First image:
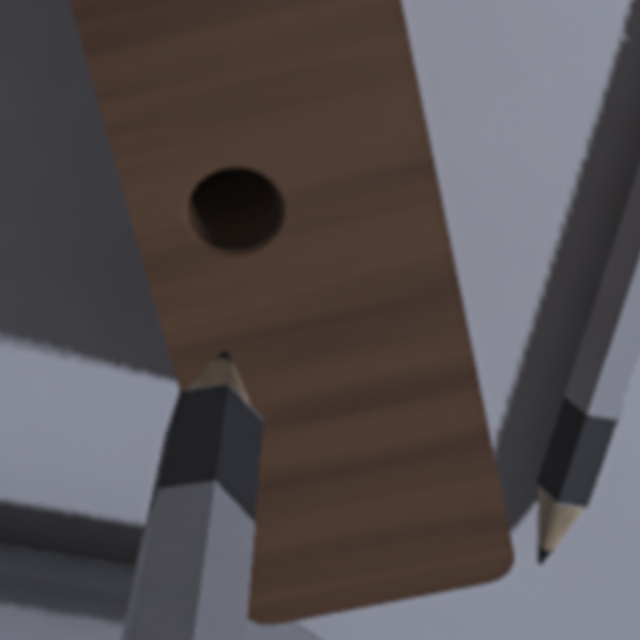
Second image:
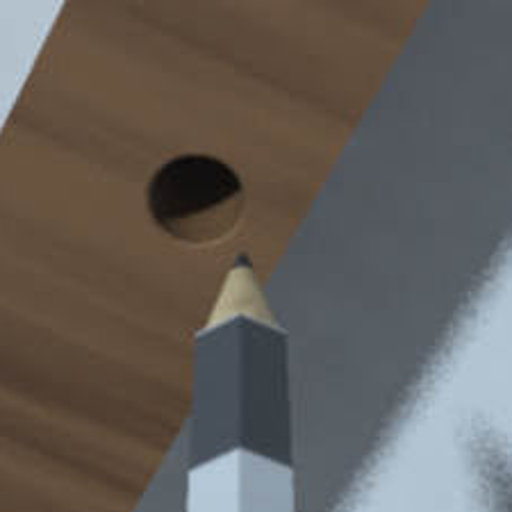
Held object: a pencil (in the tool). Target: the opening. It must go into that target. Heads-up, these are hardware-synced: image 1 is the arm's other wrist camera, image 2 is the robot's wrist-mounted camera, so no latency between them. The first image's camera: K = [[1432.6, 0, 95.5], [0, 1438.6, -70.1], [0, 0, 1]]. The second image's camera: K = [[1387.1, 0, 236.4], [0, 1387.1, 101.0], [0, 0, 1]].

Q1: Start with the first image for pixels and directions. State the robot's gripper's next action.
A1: Tilt the pencil's rear end 7 degrees to the right and 10 degrees further from the camera, pivoting on its leading end. Move the pencil 3.2 mm to the right and 5.0 mm nearer to the camera. Then slide it straight in.
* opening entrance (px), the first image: (234,211)
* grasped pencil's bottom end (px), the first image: (224,355)
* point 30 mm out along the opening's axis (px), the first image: (259,369)
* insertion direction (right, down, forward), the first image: [0.01, -0.32, 0.95]
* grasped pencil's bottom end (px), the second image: (242,256)
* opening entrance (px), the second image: (196,201)
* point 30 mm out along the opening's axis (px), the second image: (184,324)
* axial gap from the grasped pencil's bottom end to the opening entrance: 20.0 mm
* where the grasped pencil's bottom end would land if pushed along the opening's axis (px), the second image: (244,181)
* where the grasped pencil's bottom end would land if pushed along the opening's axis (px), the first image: (212,252)
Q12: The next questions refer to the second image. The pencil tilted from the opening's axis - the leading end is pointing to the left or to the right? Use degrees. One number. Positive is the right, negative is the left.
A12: -1
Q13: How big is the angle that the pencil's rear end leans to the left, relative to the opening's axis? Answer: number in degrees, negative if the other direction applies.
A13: -1
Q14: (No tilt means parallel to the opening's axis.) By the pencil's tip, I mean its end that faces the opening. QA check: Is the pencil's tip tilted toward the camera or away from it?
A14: The tip is tilted 12° toward the camera.
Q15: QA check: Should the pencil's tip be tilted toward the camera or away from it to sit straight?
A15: The tip should be tilted 12° away from the camera.
